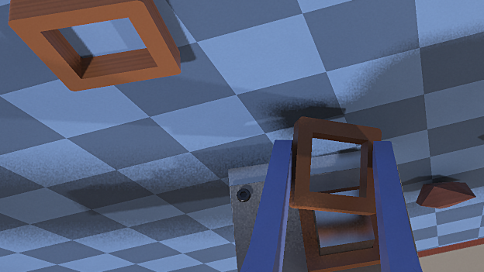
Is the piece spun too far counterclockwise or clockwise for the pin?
Clockwise
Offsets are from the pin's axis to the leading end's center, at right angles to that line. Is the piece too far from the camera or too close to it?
Too far from the camera, by 13.2 mm.
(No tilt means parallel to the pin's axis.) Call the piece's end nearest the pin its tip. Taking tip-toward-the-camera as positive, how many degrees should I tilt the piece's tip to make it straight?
9.4 degrees
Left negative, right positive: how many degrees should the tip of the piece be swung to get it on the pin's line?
19.1°
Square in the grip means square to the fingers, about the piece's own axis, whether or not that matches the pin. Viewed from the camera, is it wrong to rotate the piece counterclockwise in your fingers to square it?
No
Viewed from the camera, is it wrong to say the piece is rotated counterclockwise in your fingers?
Yes
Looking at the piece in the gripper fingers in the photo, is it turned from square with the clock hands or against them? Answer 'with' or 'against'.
with
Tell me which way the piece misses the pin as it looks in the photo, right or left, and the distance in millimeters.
Left, 5.7 millimeters
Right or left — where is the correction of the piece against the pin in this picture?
Right
